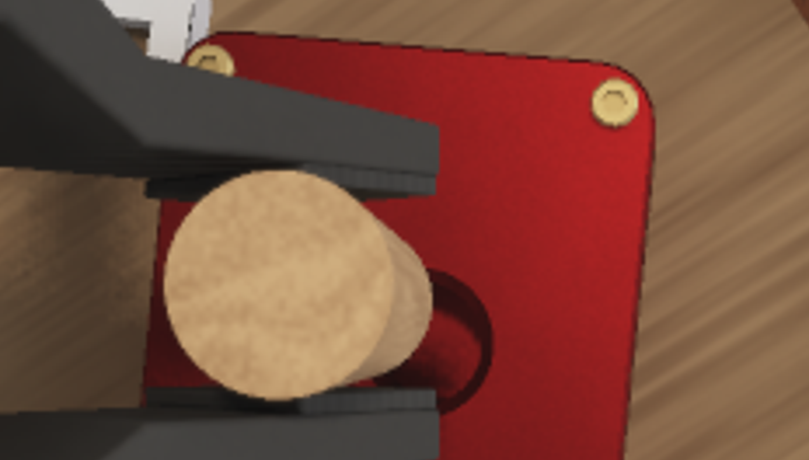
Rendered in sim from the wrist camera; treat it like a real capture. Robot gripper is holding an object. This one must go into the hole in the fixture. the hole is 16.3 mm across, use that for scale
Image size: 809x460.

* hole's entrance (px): [418, 343]
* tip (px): [354, 301]
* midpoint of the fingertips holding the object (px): [354, 294]
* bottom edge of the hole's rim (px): [418, 405]
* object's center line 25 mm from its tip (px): [325, 294]
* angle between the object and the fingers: 42.0 degrees
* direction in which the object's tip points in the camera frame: [0.00, 0.00, 1.00]
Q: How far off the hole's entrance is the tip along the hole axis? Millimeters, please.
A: Can't tell exactly from nearly end-on: roughly 27 to 49 mm. A look from the side would help.
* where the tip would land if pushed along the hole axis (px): [422, 307]
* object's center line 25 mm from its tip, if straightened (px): [296, 295]
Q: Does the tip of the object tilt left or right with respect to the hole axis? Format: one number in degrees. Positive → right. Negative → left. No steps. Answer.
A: -5.7
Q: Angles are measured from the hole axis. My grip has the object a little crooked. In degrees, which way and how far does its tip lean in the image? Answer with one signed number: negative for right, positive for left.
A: 5.7°
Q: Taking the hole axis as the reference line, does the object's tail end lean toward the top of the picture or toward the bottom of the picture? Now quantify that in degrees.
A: 0.1 degrees up
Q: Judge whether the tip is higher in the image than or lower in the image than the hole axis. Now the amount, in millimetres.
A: 4.7 mm higher
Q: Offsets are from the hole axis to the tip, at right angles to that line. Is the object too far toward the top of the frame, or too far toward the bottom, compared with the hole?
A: Too far toward the top
